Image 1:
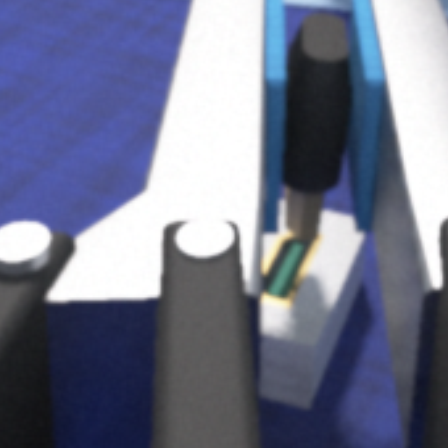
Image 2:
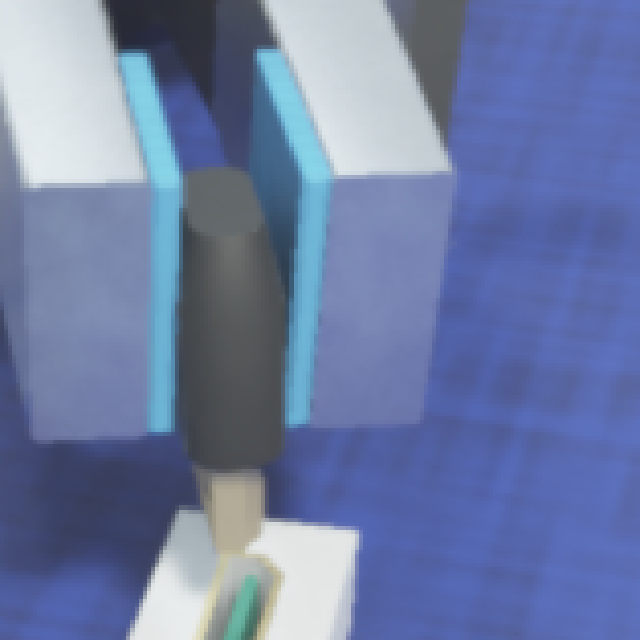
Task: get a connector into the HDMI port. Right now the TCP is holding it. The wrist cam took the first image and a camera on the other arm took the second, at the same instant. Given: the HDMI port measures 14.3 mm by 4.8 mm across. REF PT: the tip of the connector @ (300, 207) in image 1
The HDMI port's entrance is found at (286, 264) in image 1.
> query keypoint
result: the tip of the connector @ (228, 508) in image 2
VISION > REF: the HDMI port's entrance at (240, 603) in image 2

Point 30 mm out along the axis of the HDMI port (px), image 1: (302, 90)
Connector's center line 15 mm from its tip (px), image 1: (313, 119)
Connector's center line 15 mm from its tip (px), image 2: (224, 355)
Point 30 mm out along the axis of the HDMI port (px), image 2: (247, 307)
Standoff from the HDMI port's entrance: 10.6 mm
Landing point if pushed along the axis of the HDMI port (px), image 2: (227, 603)
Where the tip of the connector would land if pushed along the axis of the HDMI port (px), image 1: (295, 265)

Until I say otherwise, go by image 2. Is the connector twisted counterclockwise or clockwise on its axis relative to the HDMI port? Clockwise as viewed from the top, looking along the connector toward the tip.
Counterclockwise

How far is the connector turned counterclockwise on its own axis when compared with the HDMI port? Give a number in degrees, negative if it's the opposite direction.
20

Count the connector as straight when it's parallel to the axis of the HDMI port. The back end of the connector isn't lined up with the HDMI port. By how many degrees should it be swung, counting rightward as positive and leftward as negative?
+2°

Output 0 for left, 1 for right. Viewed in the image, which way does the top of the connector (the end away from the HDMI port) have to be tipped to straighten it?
1

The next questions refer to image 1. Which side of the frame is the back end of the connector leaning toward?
Right

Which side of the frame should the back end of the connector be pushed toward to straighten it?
Left
